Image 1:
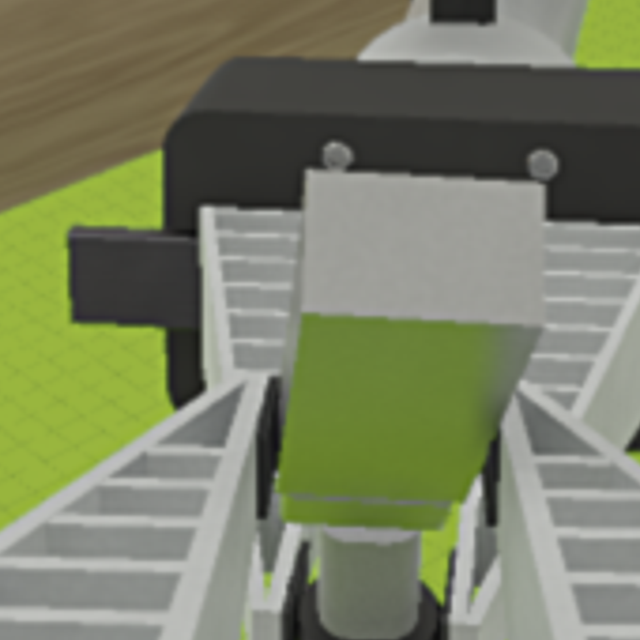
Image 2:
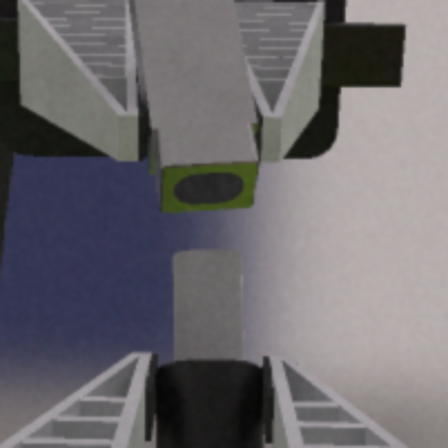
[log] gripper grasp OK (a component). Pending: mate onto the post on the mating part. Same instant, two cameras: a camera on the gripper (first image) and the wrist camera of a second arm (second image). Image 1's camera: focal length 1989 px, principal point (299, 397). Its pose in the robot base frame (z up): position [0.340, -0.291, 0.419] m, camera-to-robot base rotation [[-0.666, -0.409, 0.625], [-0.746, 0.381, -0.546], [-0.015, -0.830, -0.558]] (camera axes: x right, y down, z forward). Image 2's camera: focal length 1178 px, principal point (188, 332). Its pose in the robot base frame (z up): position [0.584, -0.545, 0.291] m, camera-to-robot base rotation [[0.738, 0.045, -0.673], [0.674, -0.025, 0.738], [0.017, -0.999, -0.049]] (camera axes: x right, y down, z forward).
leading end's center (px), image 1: (364, 469)
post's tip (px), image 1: (370, 515)
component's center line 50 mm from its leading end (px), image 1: (422, 255)
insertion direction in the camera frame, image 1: [0.02, 0.65, 0.76]
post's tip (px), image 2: (207, 256)
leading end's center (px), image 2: (209, 188)
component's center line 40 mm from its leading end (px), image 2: (182, 18)
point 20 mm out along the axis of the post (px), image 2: (205, 137)
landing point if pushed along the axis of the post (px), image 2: (210, 263)
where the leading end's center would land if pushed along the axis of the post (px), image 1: (362, 546)

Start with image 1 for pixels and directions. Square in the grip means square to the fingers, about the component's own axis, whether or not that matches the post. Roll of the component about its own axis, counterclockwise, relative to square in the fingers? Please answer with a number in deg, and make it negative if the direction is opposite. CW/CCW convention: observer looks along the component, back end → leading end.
0

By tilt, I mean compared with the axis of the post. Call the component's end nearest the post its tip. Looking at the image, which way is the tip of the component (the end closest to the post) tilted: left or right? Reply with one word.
left

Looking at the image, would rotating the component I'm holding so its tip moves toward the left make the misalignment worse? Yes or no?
Yes

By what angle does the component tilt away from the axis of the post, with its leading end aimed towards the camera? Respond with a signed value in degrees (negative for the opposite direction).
-20

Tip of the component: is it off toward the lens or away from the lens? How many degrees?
Away from the lens, 20°

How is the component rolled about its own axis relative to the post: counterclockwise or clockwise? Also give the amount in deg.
counterclockwise, 1°

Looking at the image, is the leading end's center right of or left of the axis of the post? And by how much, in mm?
left, 0.7 mm

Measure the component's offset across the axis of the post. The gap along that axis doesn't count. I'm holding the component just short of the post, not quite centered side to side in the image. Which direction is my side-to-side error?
Leftward.

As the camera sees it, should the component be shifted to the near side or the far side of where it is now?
the far side

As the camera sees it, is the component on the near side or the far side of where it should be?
the near side
